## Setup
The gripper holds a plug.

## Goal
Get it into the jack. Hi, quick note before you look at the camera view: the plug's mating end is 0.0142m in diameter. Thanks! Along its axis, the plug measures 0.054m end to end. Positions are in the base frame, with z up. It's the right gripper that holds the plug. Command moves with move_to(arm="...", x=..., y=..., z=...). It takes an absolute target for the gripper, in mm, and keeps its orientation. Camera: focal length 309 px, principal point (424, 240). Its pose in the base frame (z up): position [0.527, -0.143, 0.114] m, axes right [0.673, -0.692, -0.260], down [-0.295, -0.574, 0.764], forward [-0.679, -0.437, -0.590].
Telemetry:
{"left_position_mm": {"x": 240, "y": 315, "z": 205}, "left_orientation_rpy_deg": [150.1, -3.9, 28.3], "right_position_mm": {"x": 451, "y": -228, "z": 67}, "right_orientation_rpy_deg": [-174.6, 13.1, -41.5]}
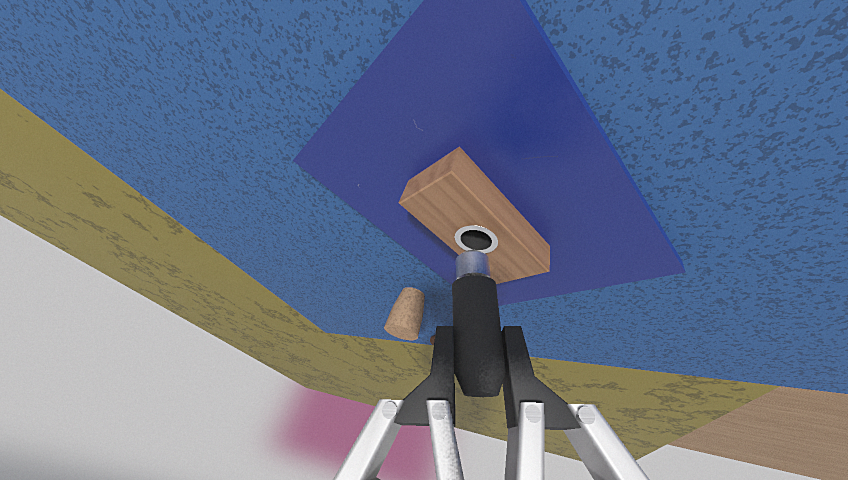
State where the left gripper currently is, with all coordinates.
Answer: {"x": 240, "y": 315, "z": 205}
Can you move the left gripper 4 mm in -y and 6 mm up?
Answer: move_to(arm="left", x=240, y=311, z=211)
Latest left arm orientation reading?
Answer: [150.1, -3.9, 28.3]
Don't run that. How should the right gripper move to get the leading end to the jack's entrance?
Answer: move_to(arm="right", x=450, y=-230, z=56)
